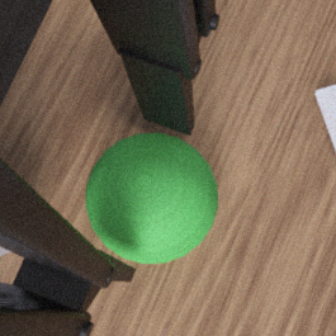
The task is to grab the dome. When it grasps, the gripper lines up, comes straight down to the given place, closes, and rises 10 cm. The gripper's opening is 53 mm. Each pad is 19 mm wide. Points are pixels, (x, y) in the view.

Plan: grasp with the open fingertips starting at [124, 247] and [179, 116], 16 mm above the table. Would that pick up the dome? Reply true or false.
false
